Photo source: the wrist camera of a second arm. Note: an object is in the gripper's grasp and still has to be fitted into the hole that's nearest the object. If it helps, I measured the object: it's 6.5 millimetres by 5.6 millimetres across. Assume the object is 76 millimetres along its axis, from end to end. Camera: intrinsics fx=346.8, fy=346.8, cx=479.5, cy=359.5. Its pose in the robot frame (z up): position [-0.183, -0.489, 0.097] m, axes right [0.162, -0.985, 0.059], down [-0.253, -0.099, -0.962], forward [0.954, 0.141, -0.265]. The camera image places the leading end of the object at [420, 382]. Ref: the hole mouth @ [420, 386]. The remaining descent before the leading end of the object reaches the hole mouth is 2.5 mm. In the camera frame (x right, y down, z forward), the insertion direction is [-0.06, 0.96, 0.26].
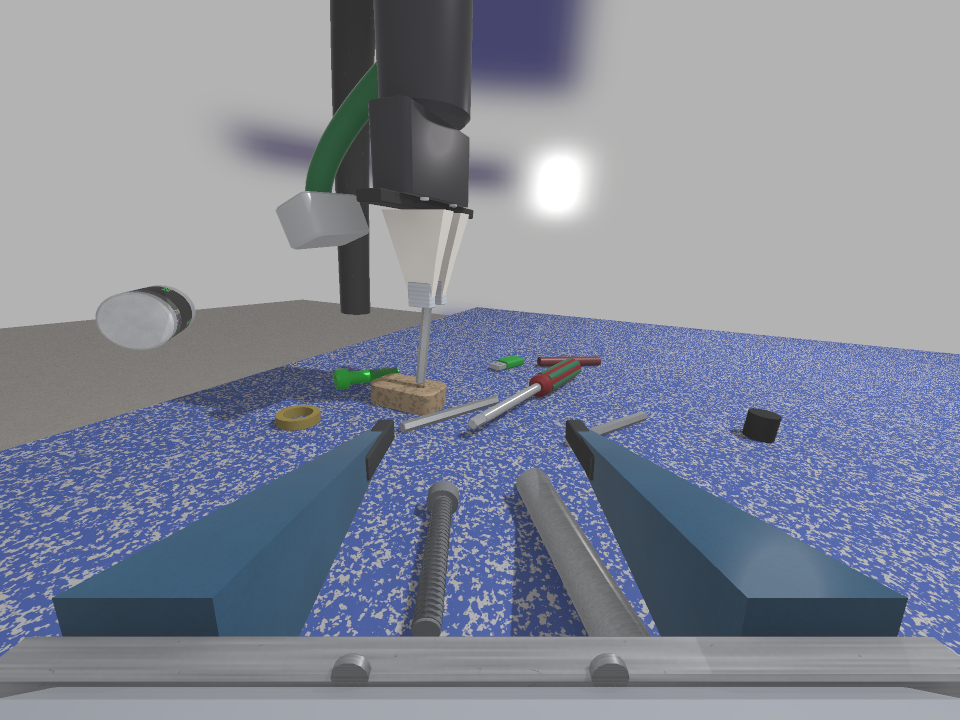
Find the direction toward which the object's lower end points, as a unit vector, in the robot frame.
[-0.12, 0.03, -0.99]

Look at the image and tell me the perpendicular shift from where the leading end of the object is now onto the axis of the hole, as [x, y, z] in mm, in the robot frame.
[0.0, 0.0, 0.0]

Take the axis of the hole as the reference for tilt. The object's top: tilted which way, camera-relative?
Away from the camera.

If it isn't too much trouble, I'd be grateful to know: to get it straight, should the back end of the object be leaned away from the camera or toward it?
Toward

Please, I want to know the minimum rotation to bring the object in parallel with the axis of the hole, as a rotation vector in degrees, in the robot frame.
[-2, -7, 0]

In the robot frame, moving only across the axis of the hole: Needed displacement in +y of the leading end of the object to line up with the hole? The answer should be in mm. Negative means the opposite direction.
0.0

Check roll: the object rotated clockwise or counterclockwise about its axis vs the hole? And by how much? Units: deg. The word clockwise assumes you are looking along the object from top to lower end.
Can't tell exactly from this view: somewhere between 23° clockwise and 25° counterclockwise. I'd look again from closer, or from another side.
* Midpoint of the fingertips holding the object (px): [428, 304]
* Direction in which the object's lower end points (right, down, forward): [-0.11, 0.98, 0.15]
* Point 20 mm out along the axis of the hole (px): [420, 358]
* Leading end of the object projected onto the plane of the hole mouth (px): [420, 386]
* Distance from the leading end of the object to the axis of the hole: 0.0 mm
